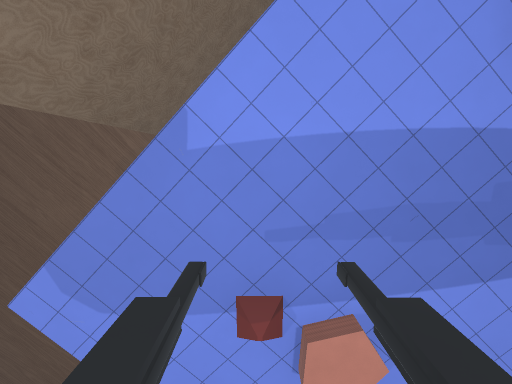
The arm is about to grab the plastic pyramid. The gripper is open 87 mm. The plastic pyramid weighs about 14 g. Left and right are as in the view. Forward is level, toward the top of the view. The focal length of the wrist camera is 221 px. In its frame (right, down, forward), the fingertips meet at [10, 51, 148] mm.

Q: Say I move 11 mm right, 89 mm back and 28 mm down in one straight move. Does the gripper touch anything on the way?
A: Yes

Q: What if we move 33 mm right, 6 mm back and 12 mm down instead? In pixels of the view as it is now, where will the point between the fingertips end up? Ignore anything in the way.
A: [316, 268]

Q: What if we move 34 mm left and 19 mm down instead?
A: [224, 255]

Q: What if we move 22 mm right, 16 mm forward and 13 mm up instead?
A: [310, 254]
